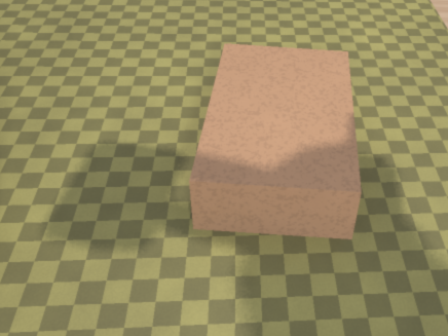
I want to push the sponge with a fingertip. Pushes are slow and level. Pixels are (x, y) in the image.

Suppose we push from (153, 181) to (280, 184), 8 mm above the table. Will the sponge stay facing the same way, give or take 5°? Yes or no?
No
